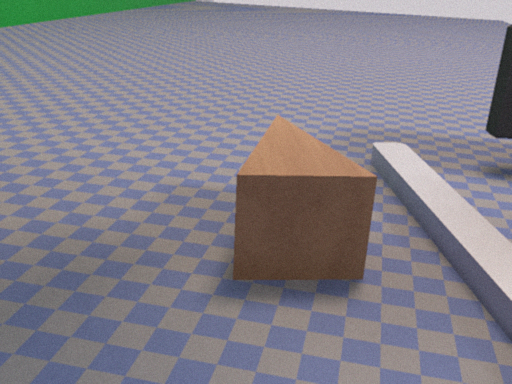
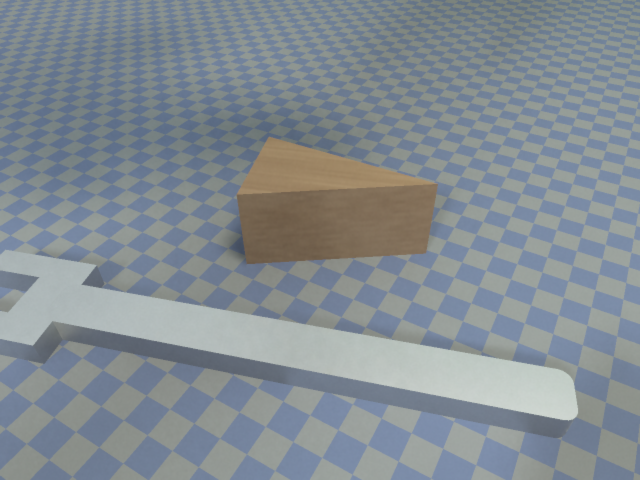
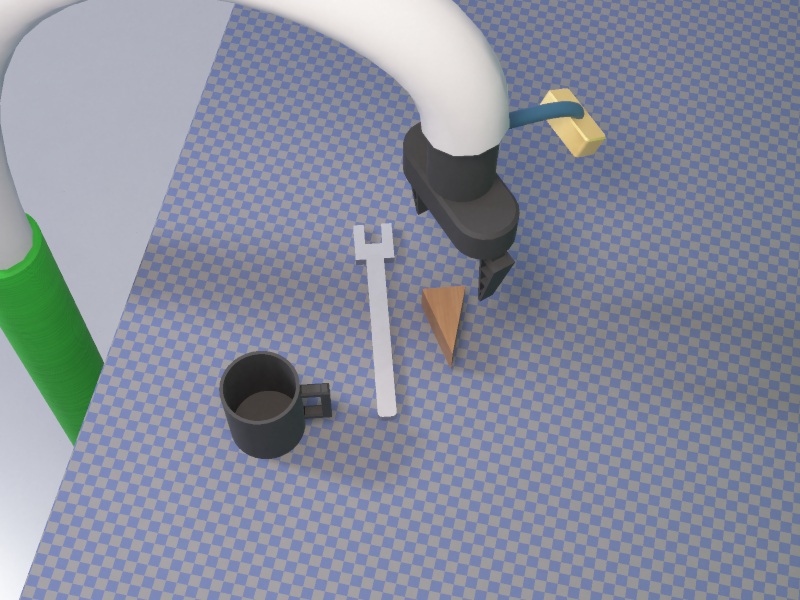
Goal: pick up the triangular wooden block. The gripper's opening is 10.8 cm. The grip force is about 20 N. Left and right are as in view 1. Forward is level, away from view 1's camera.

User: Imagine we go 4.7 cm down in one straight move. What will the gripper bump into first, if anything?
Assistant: Nothing
